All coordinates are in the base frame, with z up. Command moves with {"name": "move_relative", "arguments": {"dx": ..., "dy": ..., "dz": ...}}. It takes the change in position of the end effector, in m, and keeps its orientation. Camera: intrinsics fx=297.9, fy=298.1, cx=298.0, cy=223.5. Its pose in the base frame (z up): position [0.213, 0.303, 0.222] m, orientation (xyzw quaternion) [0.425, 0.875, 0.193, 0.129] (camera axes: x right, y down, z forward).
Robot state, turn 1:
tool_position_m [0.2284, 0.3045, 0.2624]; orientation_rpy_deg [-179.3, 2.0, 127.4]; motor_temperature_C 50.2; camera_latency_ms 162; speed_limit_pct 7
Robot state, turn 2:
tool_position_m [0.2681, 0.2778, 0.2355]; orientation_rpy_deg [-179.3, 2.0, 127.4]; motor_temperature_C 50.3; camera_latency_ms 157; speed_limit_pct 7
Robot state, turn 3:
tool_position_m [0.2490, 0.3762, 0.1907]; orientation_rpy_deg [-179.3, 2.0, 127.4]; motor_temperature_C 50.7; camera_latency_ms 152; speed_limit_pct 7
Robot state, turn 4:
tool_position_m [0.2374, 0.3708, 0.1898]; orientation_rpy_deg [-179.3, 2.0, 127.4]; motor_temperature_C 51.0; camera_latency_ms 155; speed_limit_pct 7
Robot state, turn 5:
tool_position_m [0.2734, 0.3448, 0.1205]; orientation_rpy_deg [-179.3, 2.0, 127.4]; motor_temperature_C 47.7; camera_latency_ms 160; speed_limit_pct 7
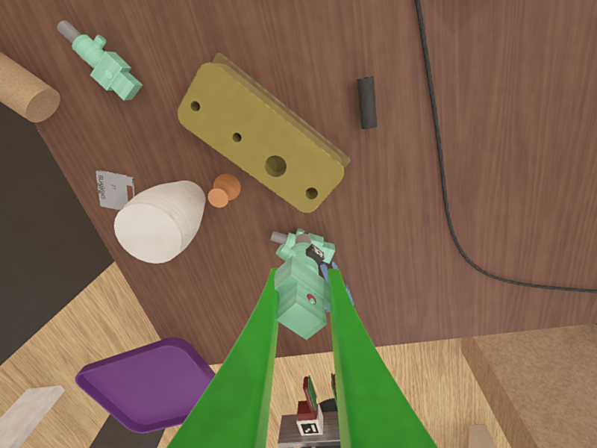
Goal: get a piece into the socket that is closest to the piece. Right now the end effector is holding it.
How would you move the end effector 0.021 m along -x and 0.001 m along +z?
{"name": "move_relative", "arguments": {"dx": -0.0210, "dy": 0.0000, "dz": 0.0010}}

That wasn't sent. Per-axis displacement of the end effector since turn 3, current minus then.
[0.0244, -0.0314, -0.0702]
